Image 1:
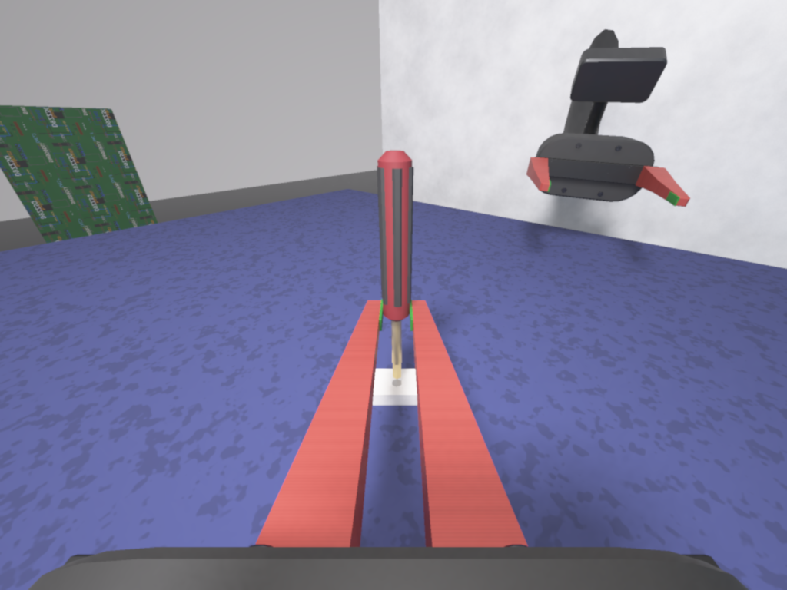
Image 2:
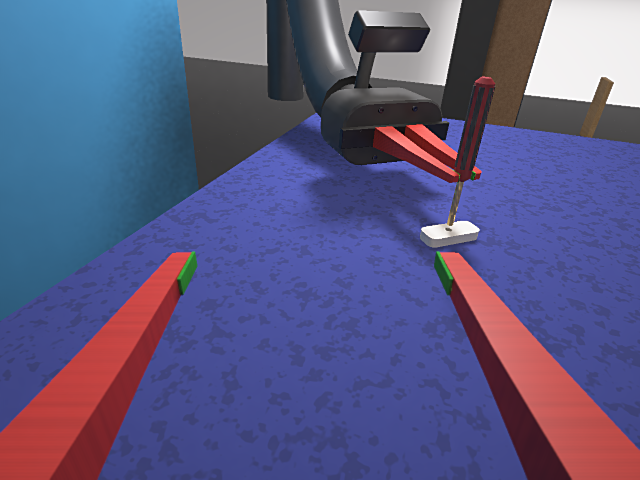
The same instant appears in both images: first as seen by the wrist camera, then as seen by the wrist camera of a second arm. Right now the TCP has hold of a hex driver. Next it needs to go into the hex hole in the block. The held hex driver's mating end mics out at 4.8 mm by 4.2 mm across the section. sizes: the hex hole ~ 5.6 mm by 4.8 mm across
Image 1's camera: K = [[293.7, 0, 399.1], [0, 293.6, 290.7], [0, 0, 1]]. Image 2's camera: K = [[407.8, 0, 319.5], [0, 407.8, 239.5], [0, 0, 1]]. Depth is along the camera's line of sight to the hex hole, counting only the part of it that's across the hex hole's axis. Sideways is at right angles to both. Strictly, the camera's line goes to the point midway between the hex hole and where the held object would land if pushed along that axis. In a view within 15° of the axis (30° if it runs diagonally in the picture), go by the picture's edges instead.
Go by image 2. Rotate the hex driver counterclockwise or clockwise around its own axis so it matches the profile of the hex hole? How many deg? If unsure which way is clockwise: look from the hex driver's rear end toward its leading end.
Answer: Hard to tell from this view: probably between 13 deg clockwise and 16 deg counterclockwise. I'd look again from closer, or from another side.
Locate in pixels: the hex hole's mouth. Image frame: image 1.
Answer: [397, 382]
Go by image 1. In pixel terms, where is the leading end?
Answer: [397, 376]
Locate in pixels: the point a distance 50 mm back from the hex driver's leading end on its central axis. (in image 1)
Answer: [396, 292]
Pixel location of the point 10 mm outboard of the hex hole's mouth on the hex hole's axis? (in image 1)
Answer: [396, 368]
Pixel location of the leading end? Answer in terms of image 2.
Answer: [449, 224]
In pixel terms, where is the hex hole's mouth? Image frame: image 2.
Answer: [448, 229]
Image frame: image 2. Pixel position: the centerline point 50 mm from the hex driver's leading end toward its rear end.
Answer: [465, 162]
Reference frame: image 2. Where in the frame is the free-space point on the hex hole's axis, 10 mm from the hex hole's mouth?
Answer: [451, 217]
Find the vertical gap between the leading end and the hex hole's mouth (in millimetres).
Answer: 4.2 mm
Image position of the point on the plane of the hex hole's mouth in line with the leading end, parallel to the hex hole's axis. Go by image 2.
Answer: [448, 229]
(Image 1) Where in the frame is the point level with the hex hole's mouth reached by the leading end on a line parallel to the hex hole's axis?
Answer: [397, 381]
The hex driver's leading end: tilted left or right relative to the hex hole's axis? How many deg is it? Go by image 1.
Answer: 0 deg
